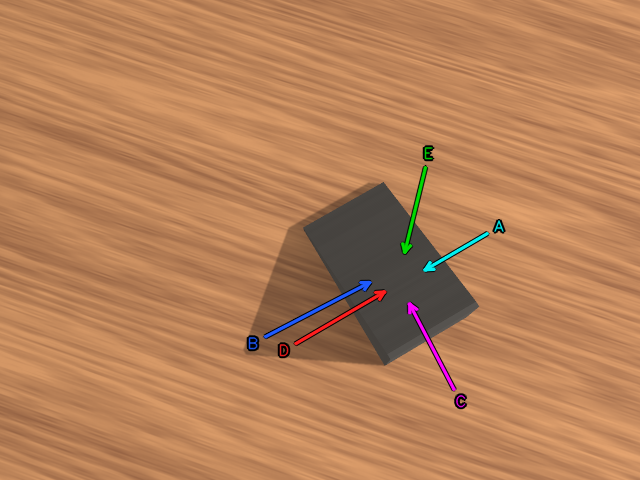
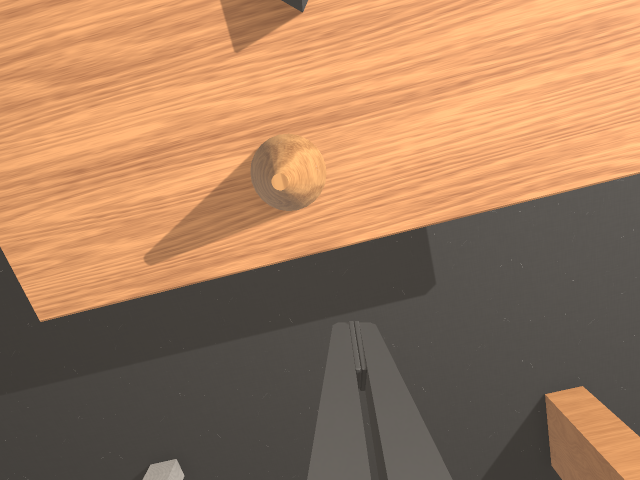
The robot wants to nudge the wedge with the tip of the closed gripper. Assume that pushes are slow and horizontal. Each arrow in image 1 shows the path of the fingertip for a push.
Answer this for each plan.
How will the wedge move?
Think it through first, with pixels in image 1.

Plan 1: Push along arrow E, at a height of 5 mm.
Center of mass: (397, 286)
Path: (425, 167) to (404, 252)
The line of the push goes through the center of mass.
The fingertip meets that side 45° from head-on, so it slides along it, and the force ends up right of the center of mass.
That turns it counterclockwise.
Answer: It slides, and turns counterclockwise by about 20° (seen from above).
